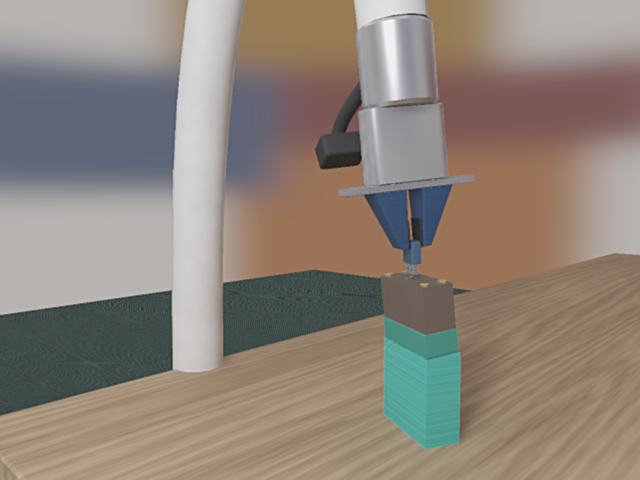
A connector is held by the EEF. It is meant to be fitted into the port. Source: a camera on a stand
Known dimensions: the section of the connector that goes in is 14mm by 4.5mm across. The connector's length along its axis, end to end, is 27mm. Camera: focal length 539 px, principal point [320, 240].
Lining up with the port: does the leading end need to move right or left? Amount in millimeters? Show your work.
Leading end at [412, 273], port at [412, 277]
Gap along the axis ≈ 2.1 mm
Pushed straight in, it lands at [412, 276]
Its miss has a component of 0.2 px right
Scale that way ≈ 1.25 px/mm
Offset = 0.2 / 1.25 = 0.2 mm
Answer: Left, 0.2 mm

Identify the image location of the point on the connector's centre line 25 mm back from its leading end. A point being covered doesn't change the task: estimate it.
[411, 243]

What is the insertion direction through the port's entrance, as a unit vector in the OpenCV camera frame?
[0.10, 0.99, 0.12]

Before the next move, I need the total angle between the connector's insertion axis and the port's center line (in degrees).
3°
